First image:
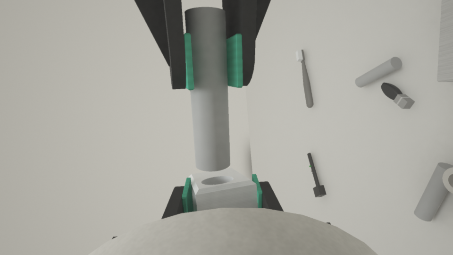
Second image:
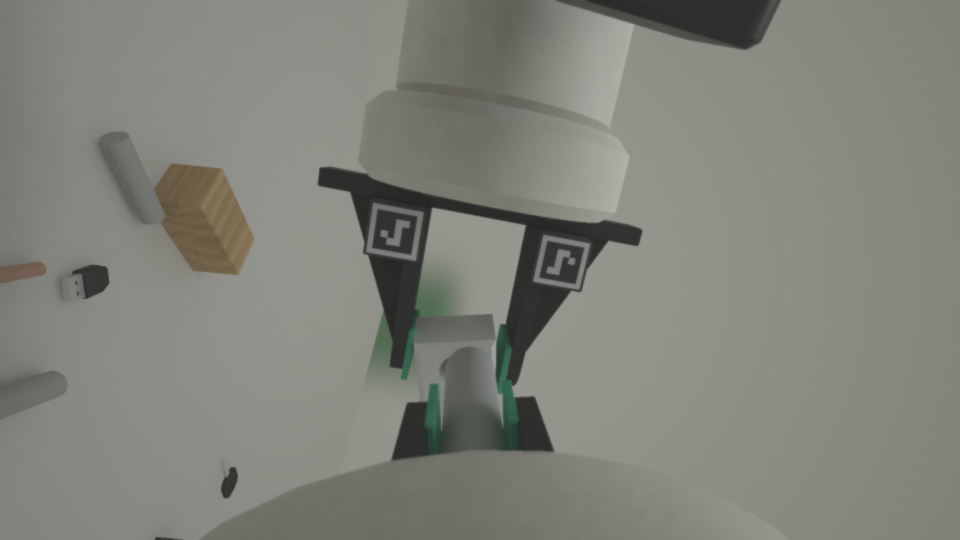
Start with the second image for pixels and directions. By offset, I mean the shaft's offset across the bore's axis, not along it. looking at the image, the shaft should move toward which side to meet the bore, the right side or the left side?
the left side
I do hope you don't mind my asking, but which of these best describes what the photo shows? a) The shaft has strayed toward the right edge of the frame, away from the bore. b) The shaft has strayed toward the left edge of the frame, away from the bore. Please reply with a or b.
a
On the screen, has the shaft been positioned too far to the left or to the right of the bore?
It has been positioned too far to the right.
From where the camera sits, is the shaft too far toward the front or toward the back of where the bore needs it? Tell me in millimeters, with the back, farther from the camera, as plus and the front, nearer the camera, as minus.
-9 mm
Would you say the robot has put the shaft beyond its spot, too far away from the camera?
No
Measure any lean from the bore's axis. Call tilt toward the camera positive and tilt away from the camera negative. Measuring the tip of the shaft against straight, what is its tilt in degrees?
-13°
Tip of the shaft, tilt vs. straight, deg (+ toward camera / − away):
-13°
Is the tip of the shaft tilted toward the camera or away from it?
away
